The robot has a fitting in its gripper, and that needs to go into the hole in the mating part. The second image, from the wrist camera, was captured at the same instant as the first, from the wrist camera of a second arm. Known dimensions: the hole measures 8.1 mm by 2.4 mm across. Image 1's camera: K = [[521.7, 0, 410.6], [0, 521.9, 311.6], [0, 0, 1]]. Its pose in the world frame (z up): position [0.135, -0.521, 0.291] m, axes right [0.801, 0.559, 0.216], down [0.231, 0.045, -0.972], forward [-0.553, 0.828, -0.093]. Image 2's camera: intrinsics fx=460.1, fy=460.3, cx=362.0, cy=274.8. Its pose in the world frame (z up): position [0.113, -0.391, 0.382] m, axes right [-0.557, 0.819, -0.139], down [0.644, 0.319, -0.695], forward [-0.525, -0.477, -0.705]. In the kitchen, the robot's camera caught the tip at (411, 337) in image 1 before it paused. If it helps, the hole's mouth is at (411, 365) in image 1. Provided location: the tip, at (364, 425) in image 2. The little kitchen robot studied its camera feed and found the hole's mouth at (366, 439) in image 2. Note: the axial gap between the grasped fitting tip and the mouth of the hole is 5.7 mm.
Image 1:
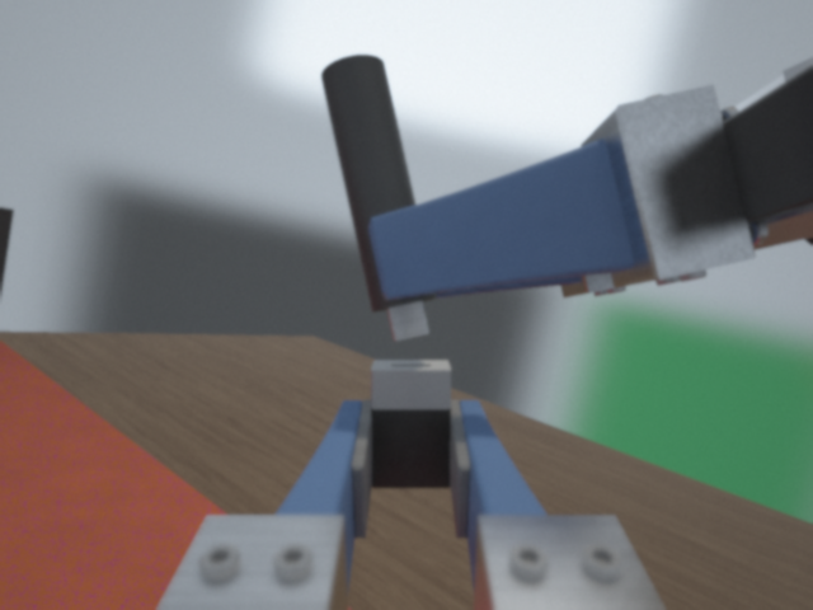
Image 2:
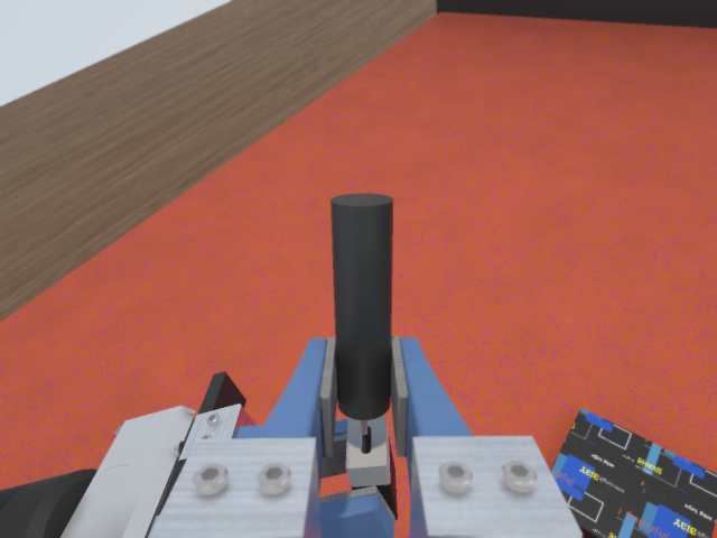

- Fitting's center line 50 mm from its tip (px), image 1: (359, 100)
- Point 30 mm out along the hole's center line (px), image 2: (346, 351)
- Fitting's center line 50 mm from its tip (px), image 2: (362, 228)
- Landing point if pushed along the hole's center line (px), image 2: (367, 439)
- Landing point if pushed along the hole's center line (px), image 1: (411, 364)
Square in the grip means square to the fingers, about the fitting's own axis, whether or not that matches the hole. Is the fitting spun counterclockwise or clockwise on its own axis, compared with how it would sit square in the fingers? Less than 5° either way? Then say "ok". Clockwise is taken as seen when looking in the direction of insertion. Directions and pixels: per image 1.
ok
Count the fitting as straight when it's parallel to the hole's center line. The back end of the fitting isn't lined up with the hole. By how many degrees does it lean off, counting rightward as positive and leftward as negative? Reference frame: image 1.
-12°
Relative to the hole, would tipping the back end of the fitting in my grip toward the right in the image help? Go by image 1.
Yes
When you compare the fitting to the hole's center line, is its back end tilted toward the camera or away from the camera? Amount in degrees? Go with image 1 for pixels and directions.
Away, 8°
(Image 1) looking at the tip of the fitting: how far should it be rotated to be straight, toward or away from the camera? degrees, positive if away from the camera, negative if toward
+8°
